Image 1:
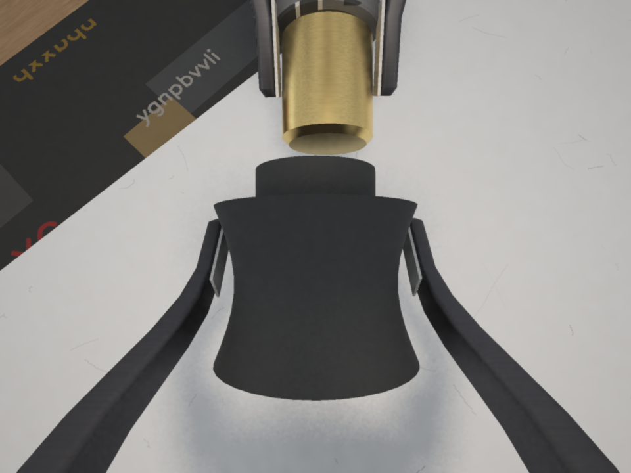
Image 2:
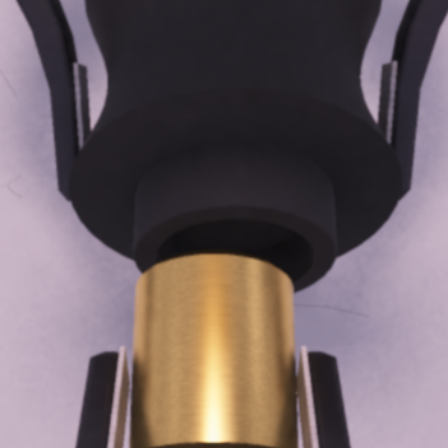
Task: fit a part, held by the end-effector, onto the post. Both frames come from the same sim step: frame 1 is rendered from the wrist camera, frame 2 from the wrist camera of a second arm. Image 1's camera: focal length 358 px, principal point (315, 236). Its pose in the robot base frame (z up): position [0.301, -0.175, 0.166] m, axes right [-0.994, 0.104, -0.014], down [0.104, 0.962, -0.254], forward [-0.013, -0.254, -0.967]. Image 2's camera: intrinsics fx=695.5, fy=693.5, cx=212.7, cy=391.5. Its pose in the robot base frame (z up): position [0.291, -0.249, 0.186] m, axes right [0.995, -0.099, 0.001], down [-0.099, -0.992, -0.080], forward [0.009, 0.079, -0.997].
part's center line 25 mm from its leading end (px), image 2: (233, 134)
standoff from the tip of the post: 6 mm
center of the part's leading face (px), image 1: (315, 170)
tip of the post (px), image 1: (327, 145)
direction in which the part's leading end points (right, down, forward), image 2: [0.00, 0.95, -0.31]
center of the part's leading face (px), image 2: (234, 261)
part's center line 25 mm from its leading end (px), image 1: (315, 258)
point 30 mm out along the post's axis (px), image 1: (328, 256)

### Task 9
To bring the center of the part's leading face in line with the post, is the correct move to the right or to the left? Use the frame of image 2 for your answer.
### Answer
left
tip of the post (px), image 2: (214, 282)
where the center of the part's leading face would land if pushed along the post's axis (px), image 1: (315, 149)

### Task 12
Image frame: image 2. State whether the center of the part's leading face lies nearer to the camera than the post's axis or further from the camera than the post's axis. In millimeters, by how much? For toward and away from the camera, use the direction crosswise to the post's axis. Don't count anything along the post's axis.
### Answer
4 mm further

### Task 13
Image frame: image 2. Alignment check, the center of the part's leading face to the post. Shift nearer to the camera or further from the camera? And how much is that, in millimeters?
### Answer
4 mm nearer
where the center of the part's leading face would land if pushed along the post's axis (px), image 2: (235, 293)

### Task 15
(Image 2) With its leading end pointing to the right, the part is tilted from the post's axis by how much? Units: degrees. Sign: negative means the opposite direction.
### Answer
0
